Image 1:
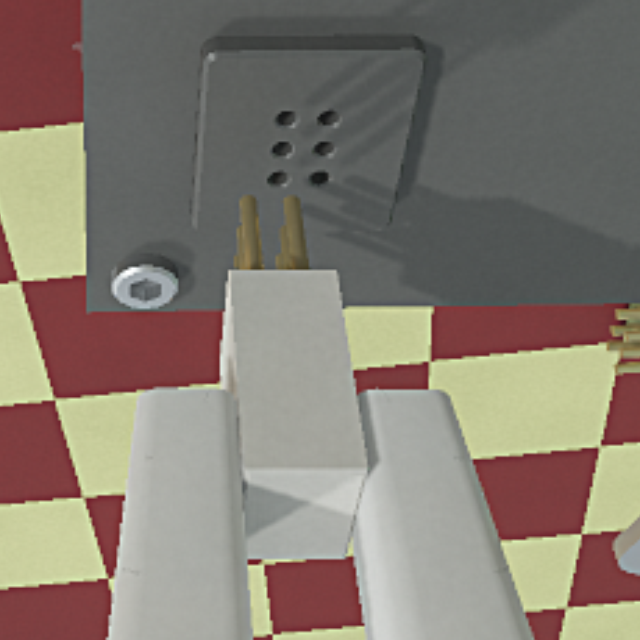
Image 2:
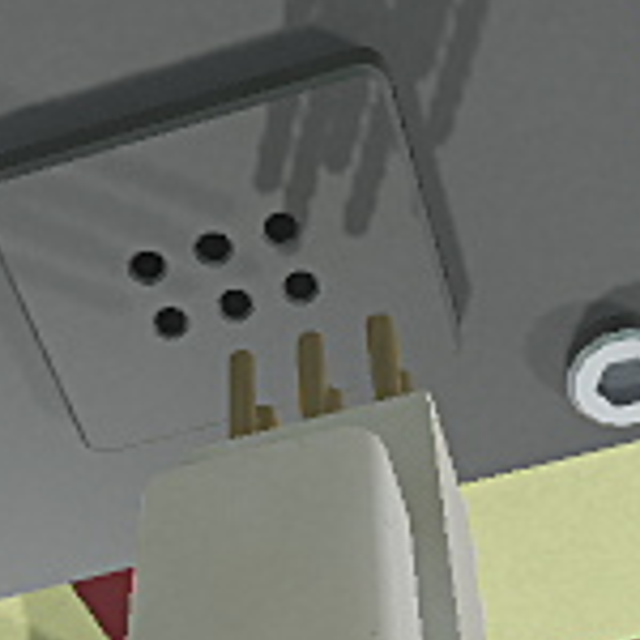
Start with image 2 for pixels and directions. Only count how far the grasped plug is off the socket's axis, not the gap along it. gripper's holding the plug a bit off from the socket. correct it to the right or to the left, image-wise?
to the left
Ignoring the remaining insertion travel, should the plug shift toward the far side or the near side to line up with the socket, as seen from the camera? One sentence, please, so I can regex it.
It should shift toward the near side.
